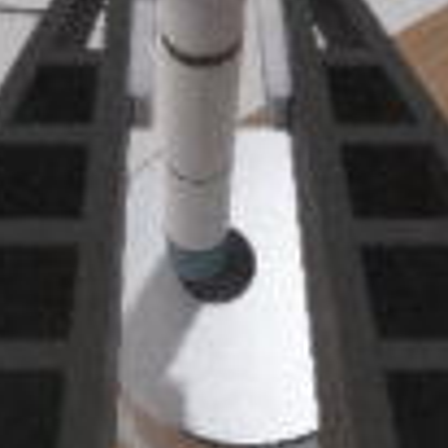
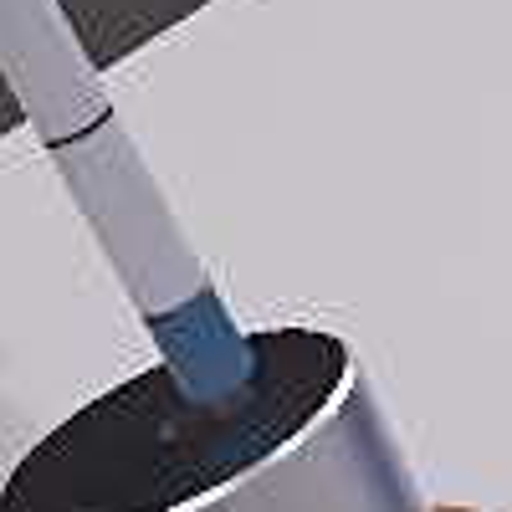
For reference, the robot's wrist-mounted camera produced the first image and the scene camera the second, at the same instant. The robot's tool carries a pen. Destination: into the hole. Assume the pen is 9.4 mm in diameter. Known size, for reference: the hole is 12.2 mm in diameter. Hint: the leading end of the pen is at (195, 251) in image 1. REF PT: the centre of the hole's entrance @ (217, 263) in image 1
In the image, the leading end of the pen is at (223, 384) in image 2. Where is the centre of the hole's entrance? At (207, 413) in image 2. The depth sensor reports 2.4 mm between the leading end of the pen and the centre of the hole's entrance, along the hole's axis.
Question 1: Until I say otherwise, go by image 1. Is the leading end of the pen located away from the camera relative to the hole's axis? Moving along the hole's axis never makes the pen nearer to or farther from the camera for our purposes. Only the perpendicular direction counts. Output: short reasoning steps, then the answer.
Image 1: leading end at (195, 251), hole at (217, 263)
Image 2: leading end at (223, 384), hole at (207, 413)
Let g be the gap along the axis, d the offset away from image 1's camera, and s the offset to the right in image 1
s ≈ -2.9 mm
In image 1 it looks 2.1 mm out along the axis: 0.3 g + 0.95 d + 0.02 s = 2.1
In image 2 it looks 2.3 mm out along the axis: 0.93 g - 0.31 d - 0.18 s = 2.3
Solving: g = 2.4 mm, d = 1.5 mm
=> yes
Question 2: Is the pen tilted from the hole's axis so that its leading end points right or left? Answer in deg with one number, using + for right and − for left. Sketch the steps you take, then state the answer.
Leading end at (195, 251)
50 mm back along its center line: (199, 105)
If it were straight, that would be at (174, 115)
The difference has a component of 26.9 px right
At about 8.27 px/mm, that's 26.9 / 8.27 = 3.3 mm
Its back end leans asin(3.3 / 50) = 4° that way, so its leading end points left
=> -4
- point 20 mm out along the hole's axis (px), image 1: (211, 217)
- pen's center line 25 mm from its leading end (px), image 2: (127, 214)
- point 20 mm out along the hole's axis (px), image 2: (137, 272)
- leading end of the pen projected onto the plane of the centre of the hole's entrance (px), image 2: (231, 401)
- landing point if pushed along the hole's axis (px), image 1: (196, 256)
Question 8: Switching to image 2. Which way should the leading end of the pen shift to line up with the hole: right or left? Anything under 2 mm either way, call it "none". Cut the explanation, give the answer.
left
